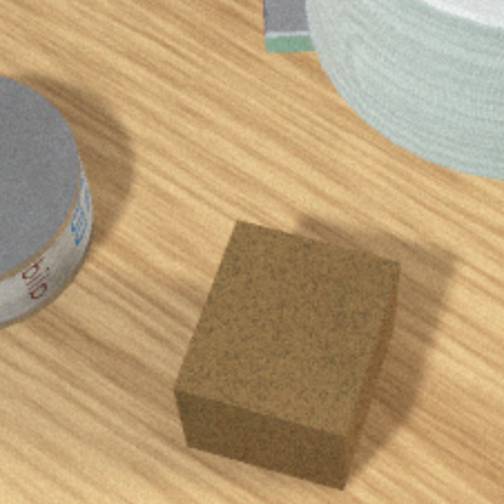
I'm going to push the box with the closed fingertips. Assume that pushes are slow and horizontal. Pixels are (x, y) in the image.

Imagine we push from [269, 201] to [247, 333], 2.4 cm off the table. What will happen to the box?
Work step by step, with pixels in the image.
In the image, it goes mostly down.
The center of mass is at [290, 357].
The push's line passes left of the center of mass.
Pushing down, left of the center of mass, turns it counterclockwise.
Answer: It slides, and turns counterclockwise by about 25° (seen from above).
